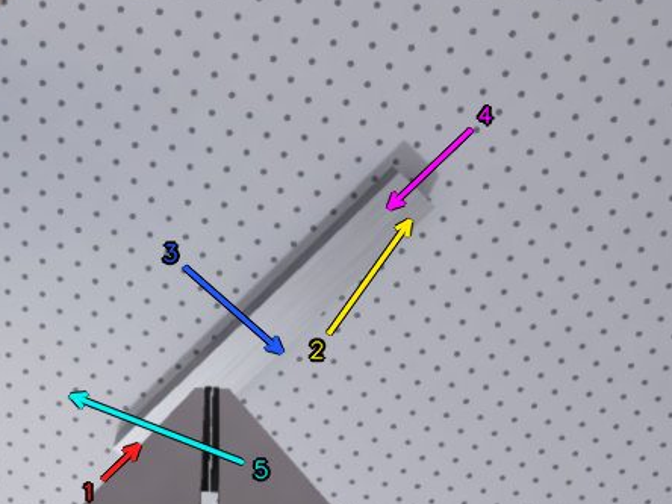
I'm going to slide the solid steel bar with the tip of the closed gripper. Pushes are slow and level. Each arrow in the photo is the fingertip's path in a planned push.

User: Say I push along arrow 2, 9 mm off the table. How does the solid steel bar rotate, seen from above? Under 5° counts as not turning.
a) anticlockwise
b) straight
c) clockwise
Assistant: b
